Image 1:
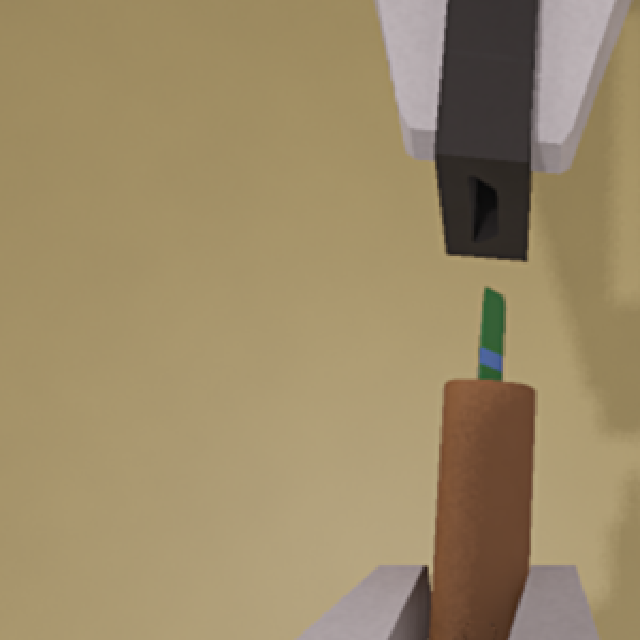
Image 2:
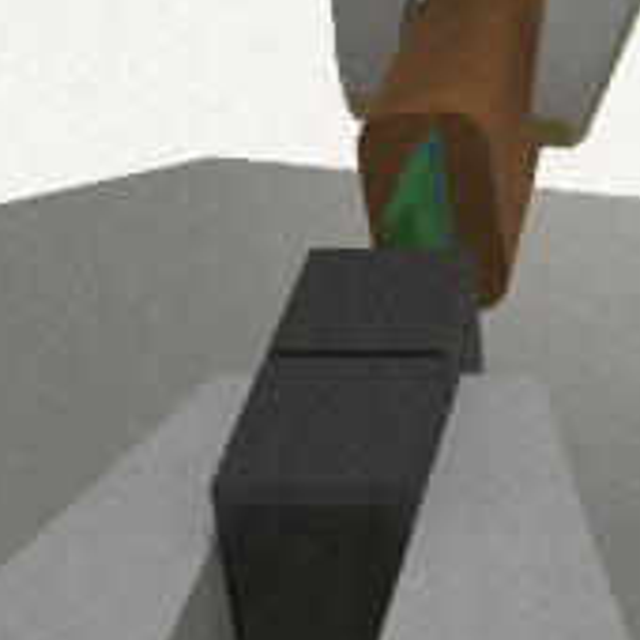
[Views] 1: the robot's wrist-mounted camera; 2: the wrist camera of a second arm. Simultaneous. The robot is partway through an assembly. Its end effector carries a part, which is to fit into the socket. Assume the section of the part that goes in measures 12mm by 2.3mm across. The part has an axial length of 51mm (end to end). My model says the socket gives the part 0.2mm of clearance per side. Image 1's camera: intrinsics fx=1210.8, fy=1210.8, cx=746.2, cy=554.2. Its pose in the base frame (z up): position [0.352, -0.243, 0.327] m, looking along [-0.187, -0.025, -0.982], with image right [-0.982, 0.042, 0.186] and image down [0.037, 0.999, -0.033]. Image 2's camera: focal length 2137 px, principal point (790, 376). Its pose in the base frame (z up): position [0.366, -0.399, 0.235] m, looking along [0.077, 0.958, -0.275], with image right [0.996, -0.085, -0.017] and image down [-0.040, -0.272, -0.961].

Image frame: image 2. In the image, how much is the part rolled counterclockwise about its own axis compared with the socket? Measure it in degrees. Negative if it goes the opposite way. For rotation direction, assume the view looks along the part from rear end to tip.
-4
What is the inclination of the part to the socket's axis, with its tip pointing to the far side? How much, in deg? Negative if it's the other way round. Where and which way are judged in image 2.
-3
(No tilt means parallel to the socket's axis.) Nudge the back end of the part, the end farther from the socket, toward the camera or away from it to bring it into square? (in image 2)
Toward the camera
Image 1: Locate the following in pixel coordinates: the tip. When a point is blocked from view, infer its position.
(492, 310)
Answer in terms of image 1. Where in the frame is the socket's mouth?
(484, 211)
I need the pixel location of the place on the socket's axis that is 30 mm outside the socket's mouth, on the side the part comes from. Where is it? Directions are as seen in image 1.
(465, 487)
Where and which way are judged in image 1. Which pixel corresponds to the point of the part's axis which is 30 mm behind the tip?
(478, 607)
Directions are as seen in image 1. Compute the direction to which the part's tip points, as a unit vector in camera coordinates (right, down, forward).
[-0.01, -0.97, 0.24]
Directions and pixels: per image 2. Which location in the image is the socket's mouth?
(407, 395)
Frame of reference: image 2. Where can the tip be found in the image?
(410, 282)
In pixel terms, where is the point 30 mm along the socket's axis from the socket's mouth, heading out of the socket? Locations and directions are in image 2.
(475, 169)
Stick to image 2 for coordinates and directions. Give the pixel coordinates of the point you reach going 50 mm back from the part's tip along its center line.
(499, 21)
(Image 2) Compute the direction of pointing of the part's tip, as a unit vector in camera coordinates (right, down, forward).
[0.01, 0.46, -0.89]
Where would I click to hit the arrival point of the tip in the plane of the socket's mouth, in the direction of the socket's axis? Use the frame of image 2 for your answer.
(378, 379)
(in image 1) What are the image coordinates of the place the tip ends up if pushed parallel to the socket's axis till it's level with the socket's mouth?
(499, 207)
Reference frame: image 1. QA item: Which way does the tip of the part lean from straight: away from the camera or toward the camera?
The tip leans 3° toward the camera.
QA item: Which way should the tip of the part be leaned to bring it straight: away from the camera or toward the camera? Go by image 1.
The tip should be leaned 3° away from the camera.
